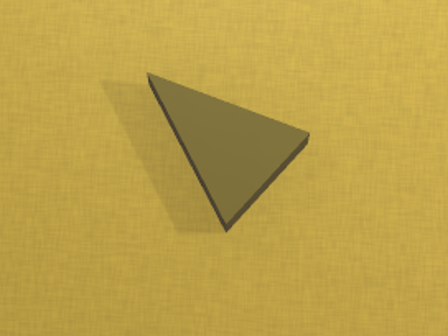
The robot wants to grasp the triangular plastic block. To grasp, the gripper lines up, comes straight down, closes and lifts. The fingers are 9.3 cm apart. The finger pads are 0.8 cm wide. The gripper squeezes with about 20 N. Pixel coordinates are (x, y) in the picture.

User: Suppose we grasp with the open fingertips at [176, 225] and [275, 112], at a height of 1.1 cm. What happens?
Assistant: It's held firmly, and lifts cleanly.
